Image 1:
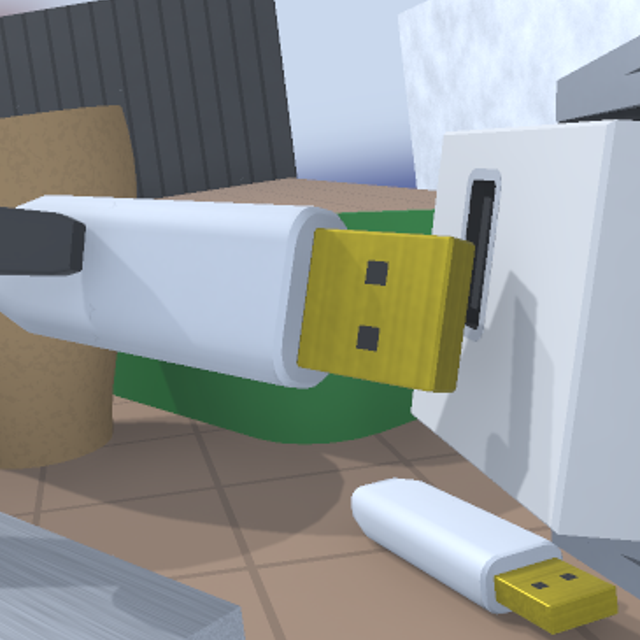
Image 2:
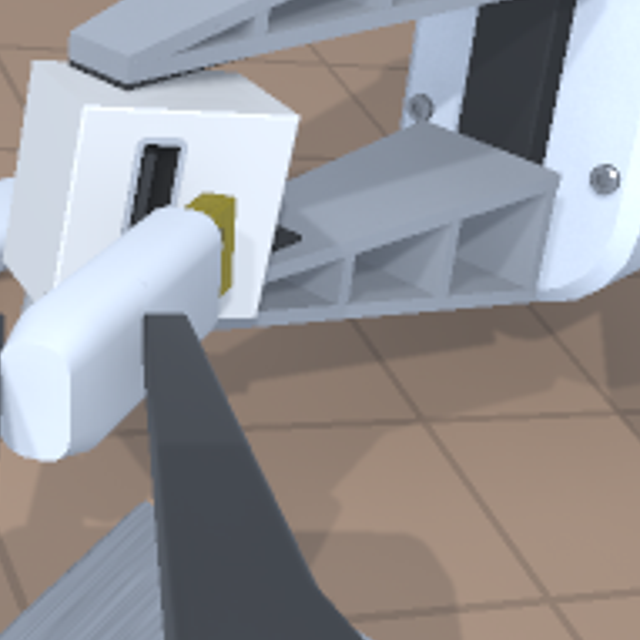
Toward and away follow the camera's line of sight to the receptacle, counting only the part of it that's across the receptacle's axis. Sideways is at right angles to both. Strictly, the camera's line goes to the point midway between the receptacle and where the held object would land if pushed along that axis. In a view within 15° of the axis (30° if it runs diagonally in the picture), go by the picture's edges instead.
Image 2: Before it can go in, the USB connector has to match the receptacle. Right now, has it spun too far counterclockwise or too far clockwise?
counterclockwise
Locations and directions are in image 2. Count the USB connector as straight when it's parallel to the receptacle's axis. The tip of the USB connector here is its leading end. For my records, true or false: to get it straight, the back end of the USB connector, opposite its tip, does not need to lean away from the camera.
False
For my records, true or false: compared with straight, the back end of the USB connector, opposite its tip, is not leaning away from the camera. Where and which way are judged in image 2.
True
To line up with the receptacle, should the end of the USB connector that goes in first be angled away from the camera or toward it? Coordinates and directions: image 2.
toward
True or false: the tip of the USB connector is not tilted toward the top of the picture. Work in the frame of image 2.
False
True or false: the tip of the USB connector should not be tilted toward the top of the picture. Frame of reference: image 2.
True
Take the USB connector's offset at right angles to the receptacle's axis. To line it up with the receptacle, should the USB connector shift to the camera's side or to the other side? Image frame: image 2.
the camera's side
